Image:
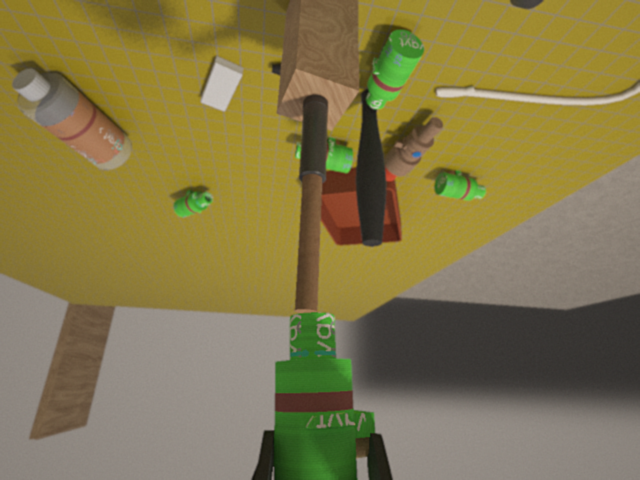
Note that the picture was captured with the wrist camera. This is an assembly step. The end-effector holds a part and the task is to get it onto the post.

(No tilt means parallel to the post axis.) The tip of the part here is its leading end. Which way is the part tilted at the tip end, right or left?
Left
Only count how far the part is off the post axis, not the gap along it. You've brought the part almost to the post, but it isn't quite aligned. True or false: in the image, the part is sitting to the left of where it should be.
False
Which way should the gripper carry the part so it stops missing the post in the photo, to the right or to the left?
It should carry it to the left.
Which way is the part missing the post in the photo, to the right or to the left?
It's missing it to the right.
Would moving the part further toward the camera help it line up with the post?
No
